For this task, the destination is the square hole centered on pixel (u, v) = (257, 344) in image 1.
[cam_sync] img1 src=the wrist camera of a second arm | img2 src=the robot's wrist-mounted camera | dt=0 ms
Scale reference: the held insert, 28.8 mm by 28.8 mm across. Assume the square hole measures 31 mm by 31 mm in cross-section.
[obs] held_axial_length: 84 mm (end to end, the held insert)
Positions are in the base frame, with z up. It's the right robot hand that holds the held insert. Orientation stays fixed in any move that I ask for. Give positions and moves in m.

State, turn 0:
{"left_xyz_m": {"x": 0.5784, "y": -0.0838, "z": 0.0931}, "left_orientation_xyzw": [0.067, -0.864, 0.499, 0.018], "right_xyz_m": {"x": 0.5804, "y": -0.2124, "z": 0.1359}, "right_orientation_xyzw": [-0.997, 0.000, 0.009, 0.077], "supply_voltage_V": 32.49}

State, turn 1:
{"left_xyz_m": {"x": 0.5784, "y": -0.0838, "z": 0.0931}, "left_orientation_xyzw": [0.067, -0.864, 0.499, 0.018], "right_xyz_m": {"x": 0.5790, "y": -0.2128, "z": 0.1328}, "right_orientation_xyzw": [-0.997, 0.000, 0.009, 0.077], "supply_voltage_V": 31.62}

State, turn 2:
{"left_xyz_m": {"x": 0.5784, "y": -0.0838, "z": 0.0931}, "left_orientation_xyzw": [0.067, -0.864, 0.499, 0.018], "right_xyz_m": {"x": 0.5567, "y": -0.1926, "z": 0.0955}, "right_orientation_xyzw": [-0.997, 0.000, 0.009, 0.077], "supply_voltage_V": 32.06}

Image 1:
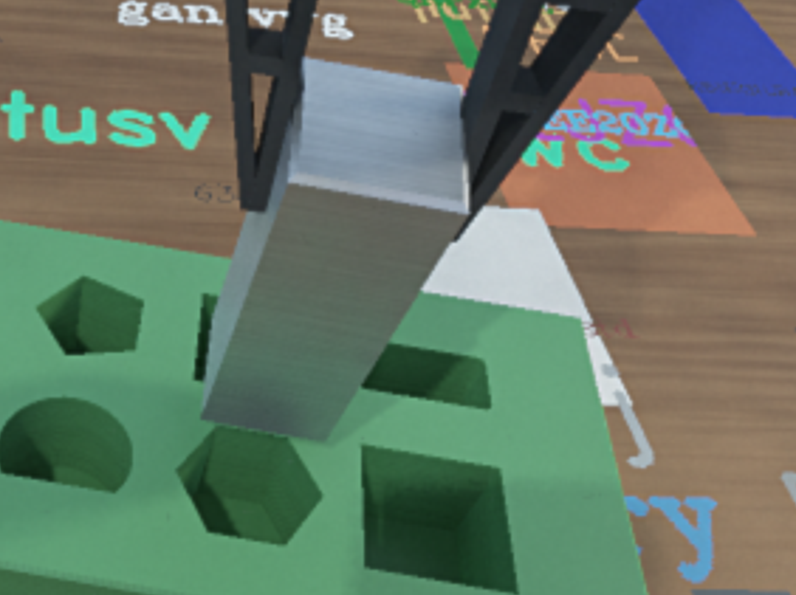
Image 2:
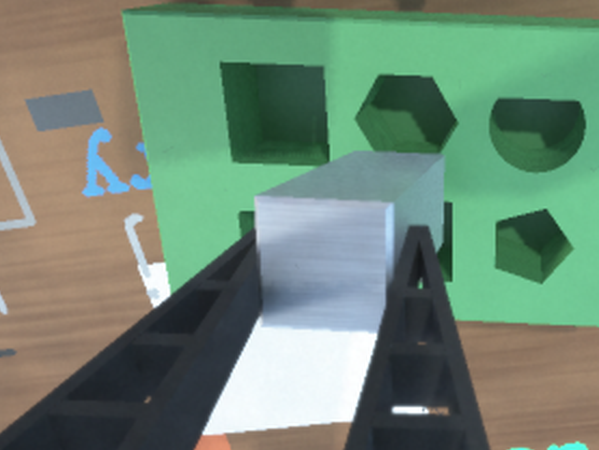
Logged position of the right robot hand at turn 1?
{"x": 0.5790, "y": -0.2128, "z": 0.1328}
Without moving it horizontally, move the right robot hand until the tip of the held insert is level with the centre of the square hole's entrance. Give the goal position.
{"x": 0.5567, "y": -0.1926, "z": 0.0844}
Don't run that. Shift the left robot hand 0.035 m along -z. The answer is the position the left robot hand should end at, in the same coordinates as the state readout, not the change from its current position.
{"x": 0.5784, "y": -0.0838, "z": 0.0581}
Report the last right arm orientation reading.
[-0.997, 0.000, 0.009, 0.077]
